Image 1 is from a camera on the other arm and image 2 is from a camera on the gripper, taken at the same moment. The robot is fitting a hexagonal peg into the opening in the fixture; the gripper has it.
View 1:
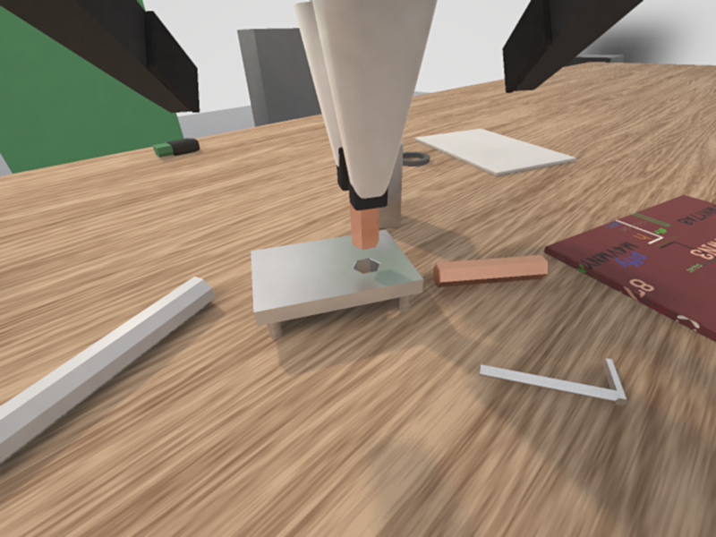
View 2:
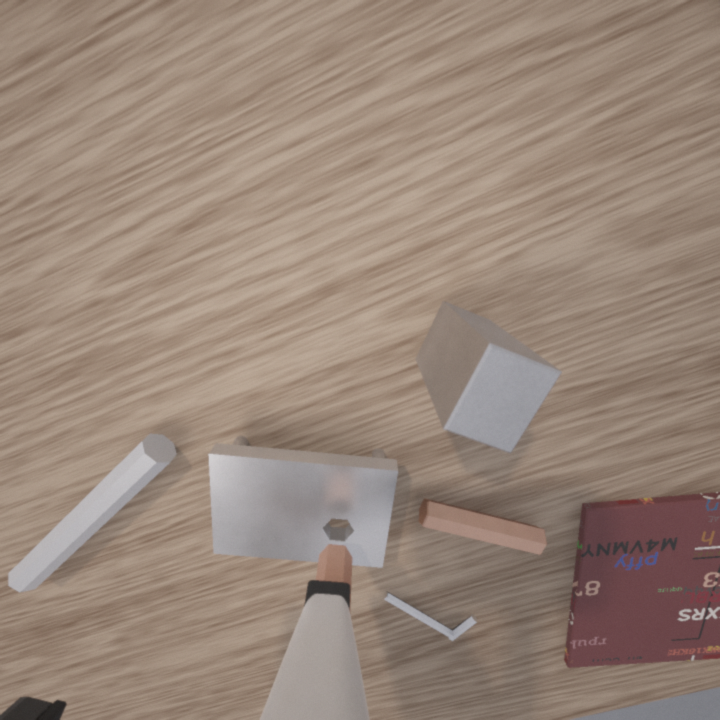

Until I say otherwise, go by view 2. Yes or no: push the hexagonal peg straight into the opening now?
Yes. It's lined up and straight, so guide it straight in.
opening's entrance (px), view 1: [366, 265]
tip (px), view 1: [365, 243]
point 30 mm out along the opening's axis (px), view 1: [364, 196]
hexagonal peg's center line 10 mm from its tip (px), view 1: [365, 220]
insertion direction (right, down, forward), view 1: [0.03, 0.83, 0.56]
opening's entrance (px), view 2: [338, 530]
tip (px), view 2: [336, 554]
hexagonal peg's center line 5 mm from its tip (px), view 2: [334, 567]
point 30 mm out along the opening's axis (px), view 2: [331, 611]
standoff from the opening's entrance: 10.5 mm
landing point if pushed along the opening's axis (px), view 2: [338, 530]
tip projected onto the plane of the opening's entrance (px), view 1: [366, 265]
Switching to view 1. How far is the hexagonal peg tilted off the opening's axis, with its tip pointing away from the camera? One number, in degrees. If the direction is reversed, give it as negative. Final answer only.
0
